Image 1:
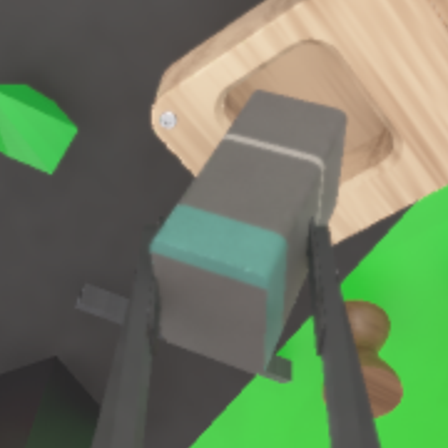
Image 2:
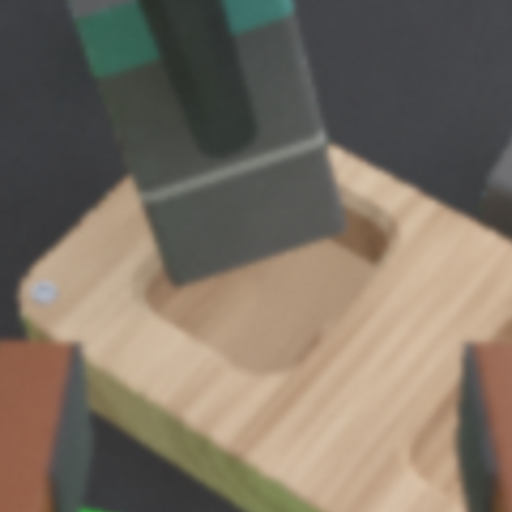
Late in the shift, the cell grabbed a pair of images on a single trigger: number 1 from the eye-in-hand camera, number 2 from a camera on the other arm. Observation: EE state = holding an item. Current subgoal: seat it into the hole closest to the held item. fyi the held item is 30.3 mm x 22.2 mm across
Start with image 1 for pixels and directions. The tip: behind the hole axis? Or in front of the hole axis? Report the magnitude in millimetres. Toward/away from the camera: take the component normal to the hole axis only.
behind, 1.8 mm

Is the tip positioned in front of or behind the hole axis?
behind

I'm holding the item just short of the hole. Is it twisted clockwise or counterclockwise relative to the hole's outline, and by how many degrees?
Clockwise, 39 degrees.

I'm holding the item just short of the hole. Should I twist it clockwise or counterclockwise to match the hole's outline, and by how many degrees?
Counterclockwise, 39 degrees.

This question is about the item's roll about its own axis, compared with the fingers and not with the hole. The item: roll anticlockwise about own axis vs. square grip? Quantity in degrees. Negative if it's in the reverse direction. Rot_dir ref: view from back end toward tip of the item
0

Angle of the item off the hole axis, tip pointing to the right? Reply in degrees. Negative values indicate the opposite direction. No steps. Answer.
21

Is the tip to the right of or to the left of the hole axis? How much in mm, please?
left, 3.6 mm

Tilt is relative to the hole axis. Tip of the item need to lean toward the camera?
No
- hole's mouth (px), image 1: (309, 130)
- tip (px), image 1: (295, 151)
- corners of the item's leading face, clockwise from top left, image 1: (251, 87), (348, 110), (336, 210), (250, 185)
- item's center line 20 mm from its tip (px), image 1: (265, 208)
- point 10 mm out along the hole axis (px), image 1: (311, 153)
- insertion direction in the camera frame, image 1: [0.05, -0.51, 0.86]
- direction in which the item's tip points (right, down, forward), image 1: [0.39, -0.58, 0.72]
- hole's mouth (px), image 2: (267, 260)
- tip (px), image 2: (247, 226)
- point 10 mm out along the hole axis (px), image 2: (265, 222)
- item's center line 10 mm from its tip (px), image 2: (232, 176)
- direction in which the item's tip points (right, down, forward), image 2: [0.24, 0.76, 0.61]
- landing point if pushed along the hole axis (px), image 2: (248, 247)
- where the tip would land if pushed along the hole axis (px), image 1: (295, 137)
